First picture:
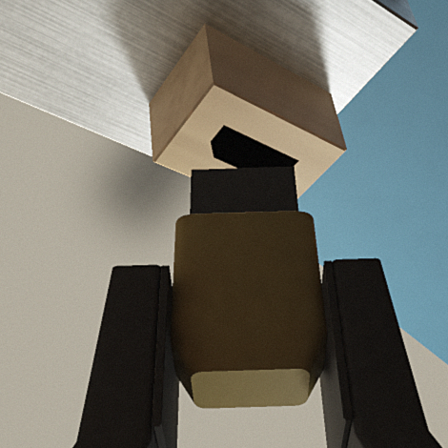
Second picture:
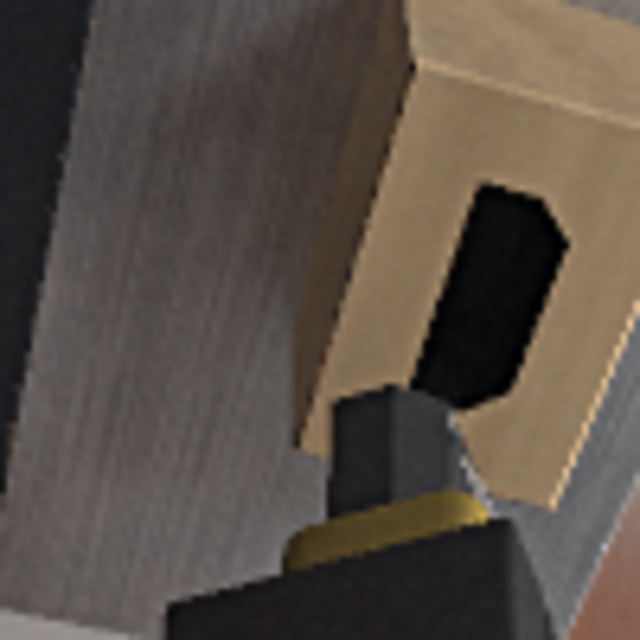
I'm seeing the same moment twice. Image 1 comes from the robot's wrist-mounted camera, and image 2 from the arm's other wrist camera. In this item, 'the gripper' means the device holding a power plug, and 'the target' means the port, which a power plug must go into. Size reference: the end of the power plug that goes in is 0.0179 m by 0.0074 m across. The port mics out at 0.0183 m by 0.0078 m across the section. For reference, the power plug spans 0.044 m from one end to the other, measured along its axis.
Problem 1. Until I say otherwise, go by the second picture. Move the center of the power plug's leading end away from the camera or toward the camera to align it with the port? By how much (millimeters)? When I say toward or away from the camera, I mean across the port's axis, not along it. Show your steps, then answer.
The second picture: leading end at x=425, y=481, port at x=489, y=307
The first picture: leading end at x=243, y=183, port at x=251, y=156
Let g be the gap along the axis, d the offset away from the second picture's camera, and s the offset to the right in the second picture
s ≈ -6.1 mm
In the second picture it looks 10.8 mm out along the axis: 0.51 g + 0.86 d + 0.04 s = 10.8
In the first picture it looks 4.3 mm out along the axis: 0.69 g - 0.24 d + 0.69 s = 4.3
Solving: g = 13.9 mm, d = 4.6 mm
Answer: Toward, 4.6 mm
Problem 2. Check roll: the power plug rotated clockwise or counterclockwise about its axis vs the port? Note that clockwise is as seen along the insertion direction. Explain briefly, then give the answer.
Across its leading end, its midline runs from x=374, y=495 to x=476, y=468
Matched to the port, that would run from x=373, y=470 to x=475, y=493
So it's rolled about 36° counterclockwise
Answer: Counterclockwise
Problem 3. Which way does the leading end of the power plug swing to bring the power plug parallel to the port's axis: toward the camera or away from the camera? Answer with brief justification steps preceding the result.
If it were straight, the power plug would be seen about 35° from end-on
It's seen about 41° from end-on
Its rear end leans 41 - 35 = 6° away from the camera, so its leading end points toward the camera
Answer: Away
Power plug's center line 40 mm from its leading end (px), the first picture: x=249, y=368
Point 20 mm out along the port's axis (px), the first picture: x=264, y=233
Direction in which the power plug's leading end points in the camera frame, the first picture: [-0.03, -0.79, 0.62]
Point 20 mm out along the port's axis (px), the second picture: x=514, y=467
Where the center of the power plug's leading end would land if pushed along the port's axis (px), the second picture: x=414, y=372
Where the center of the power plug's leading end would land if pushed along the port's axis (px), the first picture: x=234, y=130
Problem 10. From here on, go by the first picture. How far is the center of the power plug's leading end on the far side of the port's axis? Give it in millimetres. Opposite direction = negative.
-7.2
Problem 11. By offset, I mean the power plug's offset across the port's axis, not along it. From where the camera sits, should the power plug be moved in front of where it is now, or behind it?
behind
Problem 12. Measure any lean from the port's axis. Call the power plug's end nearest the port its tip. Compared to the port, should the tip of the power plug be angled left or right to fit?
Left.
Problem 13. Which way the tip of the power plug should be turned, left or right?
It should be turned to the left.
